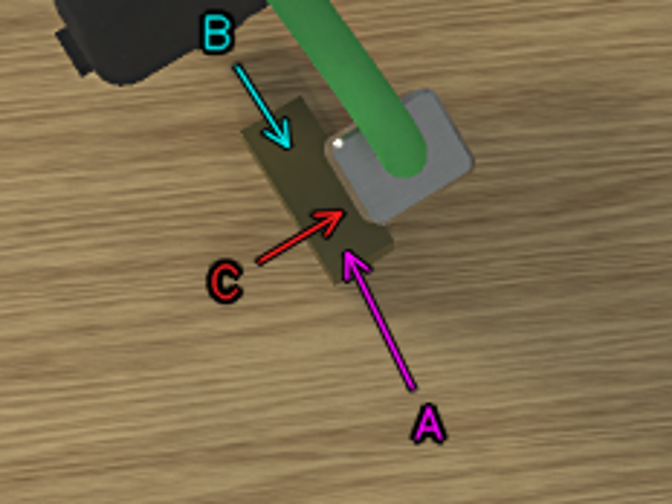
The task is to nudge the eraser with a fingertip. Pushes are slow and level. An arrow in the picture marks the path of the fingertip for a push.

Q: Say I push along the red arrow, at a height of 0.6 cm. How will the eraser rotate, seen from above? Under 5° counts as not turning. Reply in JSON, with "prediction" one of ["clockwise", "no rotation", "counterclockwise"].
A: {"prediction": "counterclockwise"}
